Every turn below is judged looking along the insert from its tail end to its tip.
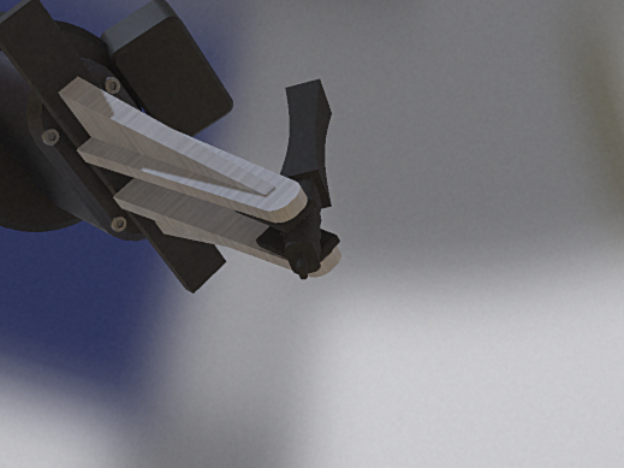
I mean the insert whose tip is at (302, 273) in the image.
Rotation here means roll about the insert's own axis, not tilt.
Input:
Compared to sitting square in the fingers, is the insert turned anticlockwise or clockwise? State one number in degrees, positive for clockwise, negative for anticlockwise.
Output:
-9

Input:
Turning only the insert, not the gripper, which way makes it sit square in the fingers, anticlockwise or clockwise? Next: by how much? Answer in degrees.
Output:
clockwise, 9°
